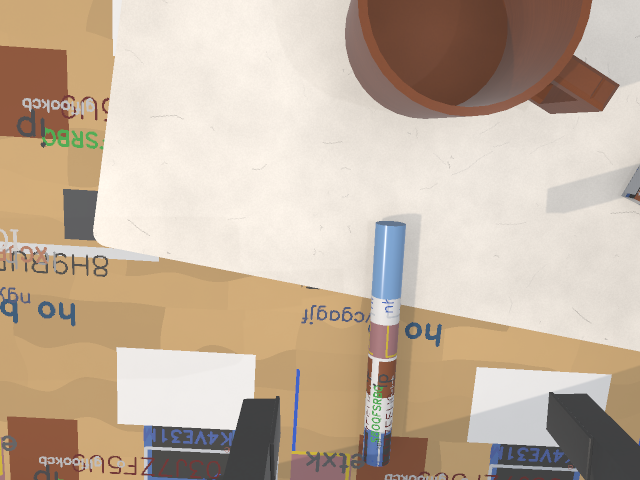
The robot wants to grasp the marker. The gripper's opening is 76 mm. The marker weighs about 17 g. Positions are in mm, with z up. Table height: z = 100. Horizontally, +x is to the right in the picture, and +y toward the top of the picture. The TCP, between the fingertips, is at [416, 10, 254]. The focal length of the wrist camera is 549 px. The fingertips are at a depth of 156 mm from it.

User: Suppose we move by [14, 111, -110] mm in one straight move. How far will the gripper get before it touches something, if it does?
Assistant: About 116 mm

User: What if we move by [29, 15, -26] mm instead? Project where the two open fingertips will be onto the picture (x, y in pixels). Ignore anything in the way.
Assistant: [373, 330] and [605, 326]

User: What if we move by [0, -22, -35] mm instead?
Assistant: [287, 421] and [501, 418]
